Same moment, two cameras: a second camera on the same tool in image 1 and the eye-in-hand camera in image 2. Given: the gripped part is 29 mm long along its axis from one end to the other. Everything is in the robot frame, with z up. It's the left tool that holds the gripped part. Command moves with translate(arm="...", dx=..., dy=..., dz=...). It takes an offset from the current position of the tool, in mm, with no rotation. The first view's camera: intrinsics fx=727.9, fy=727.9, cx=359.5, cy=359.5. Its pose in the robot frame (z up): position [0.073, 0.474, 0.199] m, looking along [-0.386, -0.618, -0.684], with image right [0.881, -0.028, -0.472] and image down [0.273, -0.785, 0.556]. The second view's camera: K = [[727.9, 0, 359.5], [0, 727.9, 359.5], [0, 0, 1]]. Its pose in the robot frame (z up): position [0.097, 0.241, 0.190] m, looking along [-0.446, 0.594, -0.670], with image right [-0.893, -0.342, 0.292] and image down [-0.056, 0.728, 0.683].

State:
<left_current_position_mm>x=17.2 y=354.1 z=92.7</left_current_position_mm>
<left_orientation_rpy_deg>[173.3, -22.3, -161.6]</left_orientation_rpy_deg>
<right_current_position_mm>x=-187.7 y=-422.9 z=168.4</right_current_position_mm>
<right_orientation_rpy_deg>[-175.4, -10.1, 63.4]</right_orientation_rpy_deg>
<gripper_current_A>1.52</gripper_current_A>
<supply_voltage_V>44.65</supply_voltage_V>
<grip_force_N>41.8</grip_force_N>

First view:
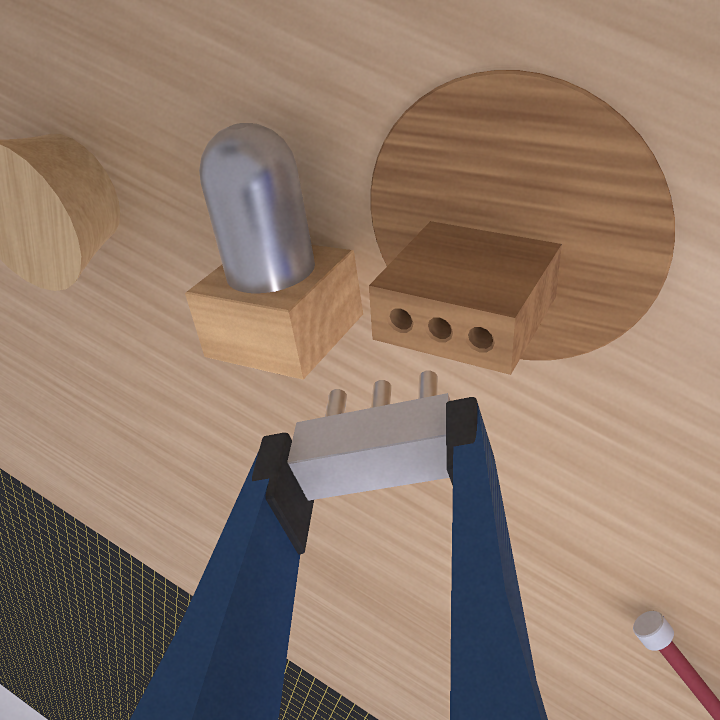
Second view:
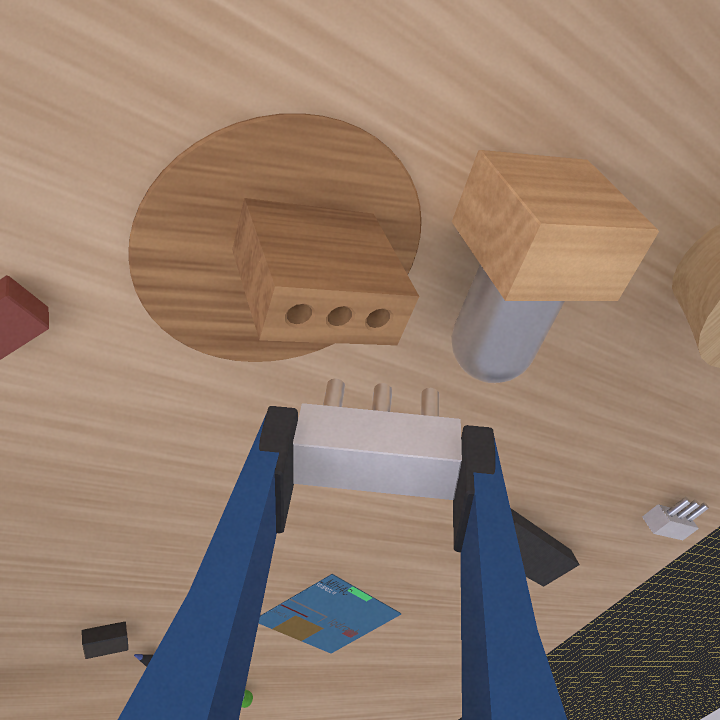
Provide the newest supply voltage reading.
44.65 V

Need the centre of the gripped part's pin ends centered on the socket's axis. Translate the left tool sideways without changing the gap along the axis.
translate(arm="left", dx=3.1, dy=0.4, dz=0.0)
